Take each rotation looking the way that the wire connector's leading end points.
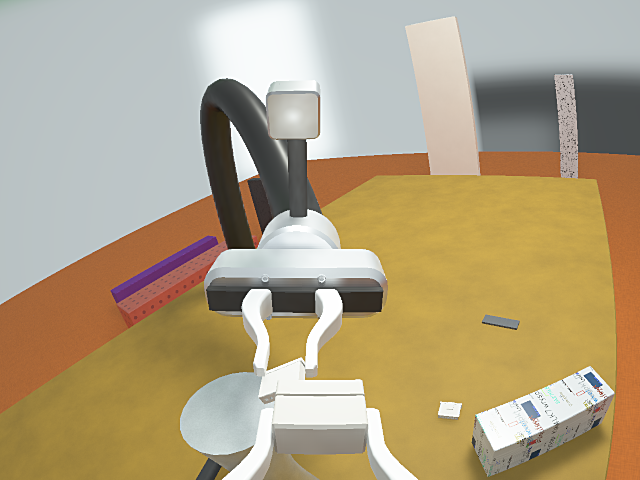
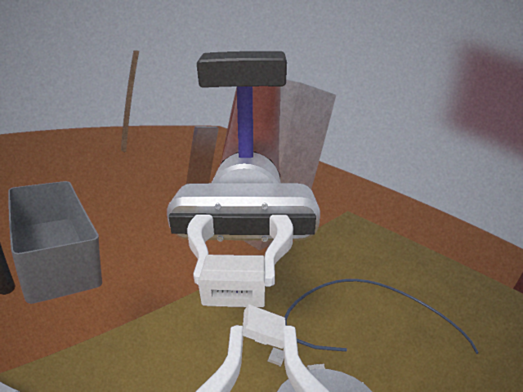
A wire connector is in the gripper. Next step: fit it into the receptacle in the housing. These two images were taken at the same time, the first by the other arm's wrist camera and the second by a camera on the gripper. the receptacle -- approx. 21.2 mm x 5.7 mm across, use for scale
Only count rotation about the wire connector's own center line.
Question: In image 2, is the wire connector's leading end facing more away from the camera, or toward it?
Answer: away

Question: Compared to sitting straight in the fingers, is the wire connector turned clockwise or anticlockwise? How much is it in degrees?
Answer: clockwise, 29°

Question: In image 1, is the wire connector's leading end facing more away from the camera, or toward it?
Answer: toward
